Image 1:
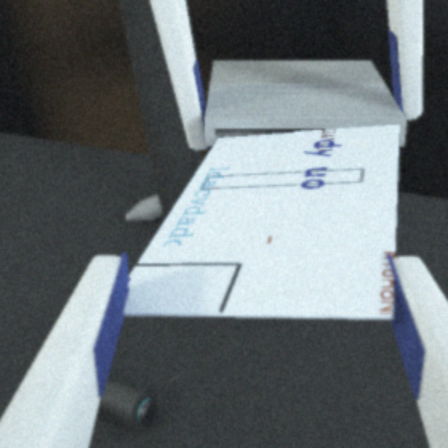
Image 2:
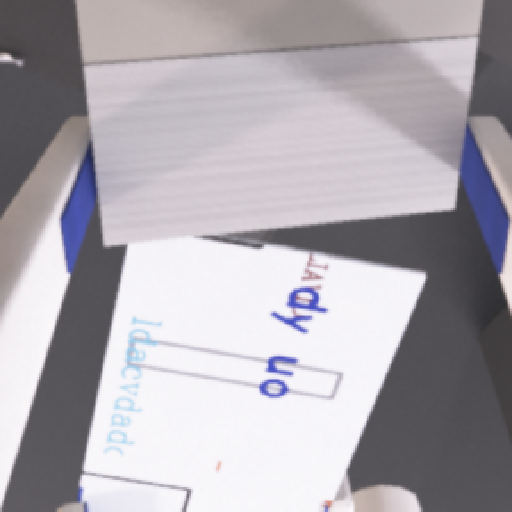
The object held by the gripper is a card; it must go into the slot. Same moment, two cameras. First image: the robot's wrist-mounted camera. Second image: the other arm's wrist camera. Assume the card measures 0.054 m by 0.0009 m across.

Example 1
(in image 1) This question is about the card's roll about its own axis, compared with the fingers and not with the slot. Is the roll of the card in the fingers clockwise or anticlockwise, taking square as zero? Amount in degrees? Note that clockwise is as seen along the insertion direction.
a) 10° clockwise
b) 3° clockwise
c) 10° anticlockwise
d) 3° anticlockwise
c
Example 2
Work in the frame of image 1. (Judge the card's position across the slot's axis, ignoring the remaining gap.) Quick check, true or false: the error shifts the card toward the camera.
True
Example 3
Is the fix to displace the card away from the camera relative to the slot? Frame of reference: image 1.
Yes
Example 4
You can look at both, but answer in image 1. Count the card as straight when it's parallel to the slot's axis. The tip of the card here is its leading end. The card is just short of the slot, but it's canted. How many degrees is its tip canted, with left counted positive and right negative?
-13°
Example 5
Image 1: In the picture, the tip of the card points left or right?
right
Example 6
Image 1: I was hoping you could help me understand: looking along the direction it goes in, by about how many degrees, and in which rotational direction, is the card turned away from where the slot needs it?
9° counterclockwise
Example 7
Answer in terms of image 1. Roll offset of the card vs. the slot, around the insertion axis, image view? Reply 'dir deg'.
ccw 9
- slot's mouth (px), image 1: (304, 132)
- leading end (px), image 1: (306, 132)
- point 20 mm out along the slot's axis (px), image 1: (310, 160)
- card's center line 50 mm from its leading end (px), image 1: (276, 216)
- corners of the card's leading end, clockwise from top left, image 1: (224, 136), (393, 124), (394, 127), (224, 138)
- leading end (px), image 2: (282, 246)
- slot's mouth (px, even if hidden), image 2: (281, 209)
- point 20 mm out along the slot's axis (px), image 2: (280, 291)
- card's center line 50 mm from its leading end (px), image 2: (226, 429)
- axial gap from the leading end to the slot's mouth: 6.0 mm
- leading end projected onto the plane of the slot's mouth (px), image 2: (282, 220)
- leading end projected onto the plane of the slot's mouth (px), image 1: (304, 124)
